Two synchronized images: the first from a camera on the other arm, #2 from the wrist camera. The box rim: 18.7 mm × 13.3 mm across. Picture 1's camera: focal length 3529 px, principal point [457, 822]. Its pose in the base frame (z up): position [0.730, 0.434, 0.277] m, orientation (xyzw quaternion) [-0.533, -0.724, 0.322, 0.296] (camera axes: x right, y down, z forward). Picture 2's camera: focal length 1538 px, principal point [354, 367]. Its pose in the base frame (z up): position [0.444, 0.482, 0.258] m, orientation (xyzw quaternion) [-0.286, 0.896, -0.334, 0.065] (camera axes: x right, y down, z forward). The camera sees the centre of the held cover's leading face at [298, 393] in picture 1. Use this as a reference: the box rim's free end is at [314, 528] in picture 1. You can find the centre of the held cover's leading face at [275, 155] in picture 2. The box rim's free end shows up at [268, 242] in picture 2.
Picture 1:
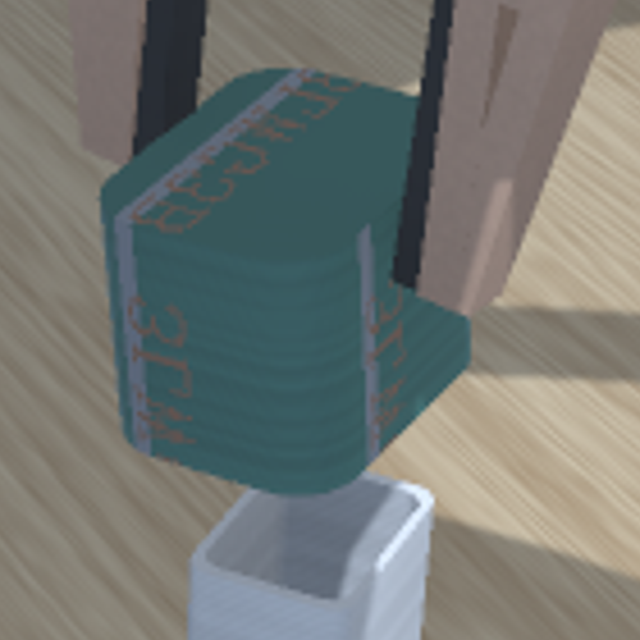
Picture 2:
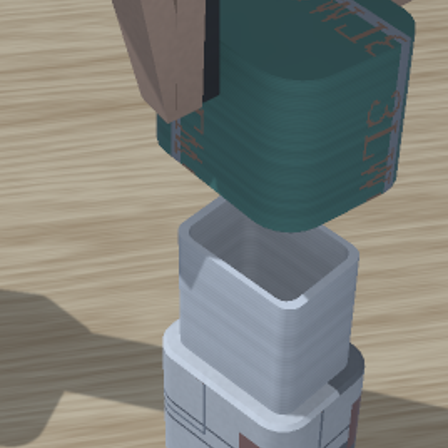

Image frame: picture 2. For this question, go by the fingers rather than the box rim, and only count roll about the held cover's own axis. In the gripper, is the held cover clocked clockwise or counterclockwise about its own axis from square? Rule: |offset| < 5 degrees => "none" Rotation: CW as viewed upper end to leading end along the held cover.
none
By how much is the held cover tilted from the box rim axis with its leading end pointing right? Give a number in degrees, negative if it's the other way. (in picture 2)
-1
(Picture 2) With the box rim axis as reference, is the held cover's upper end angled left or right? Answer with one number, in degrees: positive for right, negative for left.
1
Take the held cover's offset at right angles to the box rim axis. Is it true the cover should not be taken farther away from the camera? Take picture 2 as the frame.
Yes
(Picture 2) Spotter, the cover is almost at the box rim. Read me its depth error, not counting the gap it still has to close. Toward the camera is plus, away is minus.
-1.8 mm
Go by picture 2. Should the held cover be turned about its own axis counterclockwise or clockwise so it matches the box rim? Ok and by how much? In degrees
7 degrees counterclockwise
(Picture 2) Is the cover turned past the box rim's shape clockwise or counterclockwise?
clockwise
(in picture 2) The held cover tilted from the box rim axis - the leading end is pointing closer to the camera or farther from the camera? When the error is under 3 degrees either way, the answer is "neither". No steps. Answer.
closer
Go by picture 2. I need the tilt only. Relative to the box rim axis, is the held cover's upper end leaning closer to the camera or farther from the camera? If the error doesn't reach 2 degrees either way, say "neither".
farther
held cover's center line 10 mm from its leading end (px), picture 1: [291, 274]
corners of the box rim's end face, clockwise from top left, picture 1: [283, 446], [441, 492], [346, 615], [181, 566]
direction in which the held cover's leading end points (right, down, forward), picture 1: [0.02, 0.77, 0.64]
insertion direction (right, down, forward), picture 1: [-0.09, 0.78, 0.62]
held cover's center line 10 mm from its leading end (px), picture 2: [280, 80]
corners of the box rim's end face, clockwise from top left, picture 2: [170, 230], [248, 175], [366, 254], [290, 315]
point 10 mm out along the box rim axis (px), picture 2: [271, 179]
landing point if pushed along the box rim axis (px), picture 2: [272, 231]
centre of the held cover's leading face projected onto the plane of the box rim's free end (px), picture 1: [289, 528]
